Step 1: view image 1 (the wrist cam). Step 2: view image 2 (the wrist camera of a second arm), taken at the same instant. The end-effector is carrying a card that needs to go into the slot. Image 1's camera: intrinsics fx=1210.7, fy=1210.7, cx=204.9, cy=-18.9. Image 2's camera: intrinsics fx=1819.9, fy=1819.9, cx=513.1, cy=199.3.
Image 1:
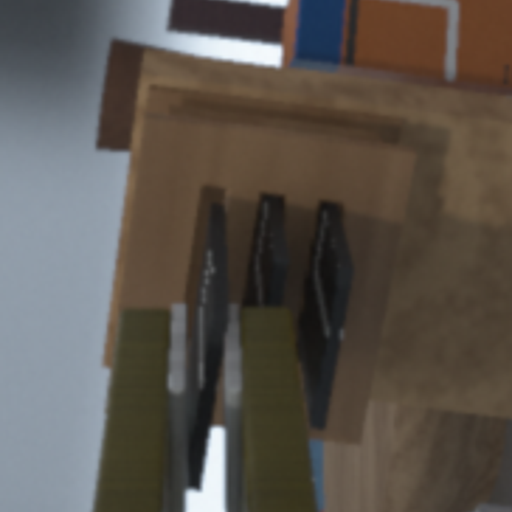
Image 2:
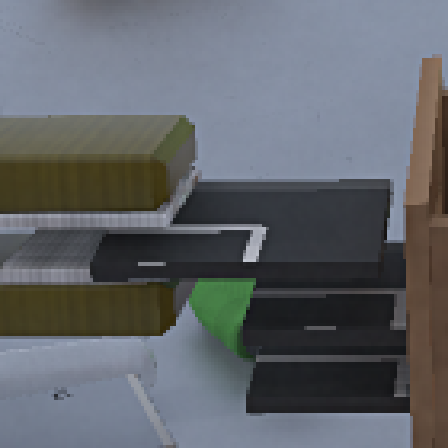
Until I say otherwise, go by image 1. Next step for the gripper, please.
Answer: It's lined up and straight, so slide it straight in.
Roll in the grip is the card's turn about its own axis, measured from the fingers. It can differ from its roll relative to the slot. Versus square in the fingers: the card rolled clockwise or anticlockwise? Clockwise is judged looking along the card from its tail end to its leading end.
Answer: Clockwise
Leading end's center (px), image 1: (206, 279)
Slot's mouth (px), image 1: (203, 267)
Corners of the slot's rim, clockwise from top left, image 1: (204, 187), (227, 190), (203, 345), (181, 342)
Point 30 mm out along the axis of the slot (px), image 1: (203, 379)
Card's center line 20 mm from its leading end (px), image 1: (206, 351)
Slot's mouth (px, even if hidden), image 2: (416, 223)
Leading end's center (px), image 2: (386, 226)
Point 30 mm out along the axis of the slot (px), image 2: (157, 225)
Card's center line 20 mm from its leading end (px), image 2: (214, 228)
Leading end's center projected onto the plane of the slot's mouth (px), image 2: (416, 226)
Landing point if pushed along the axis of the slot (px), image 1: (206, 268)
